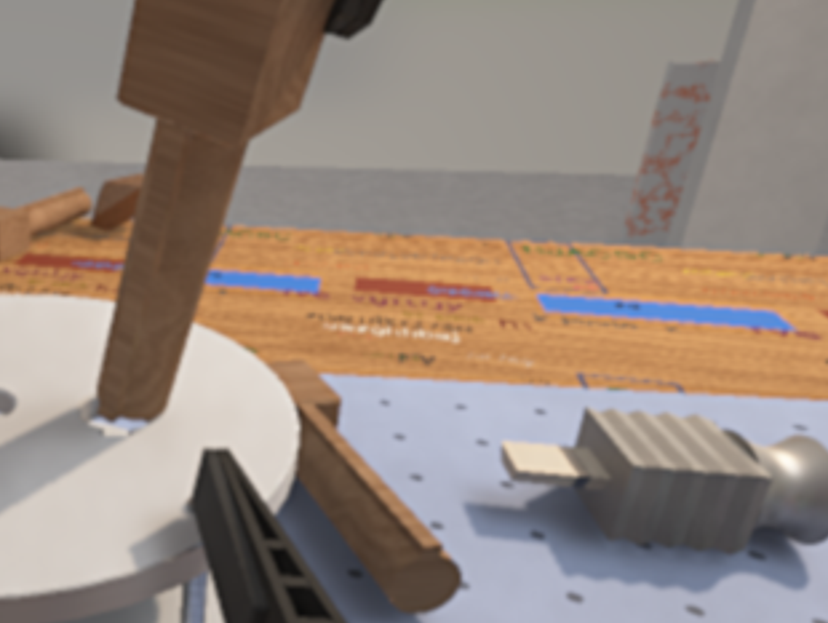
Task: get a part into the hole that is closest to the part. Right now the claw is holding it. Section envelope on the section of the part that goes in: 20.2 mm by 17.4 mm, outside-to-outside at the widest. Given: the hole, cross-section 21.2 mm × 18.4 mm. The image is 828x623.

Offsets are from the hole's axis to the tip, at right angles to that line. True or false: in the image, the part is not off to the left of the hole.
True
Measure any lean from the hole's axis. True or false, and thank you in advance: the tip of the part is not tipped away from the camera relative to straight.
False
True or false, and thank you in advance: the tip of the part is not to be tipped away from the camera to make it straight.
True
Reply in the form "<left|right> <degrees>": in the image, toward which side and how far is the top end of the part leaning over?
right 10
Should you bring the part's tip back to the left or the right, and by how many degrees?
The right, 10°
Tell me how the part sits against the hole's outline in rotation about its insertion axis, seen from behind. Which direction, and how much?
Clockwise, 31 degrees
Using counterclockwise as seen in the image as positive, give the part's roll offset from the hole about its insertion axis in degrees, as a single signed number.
-31
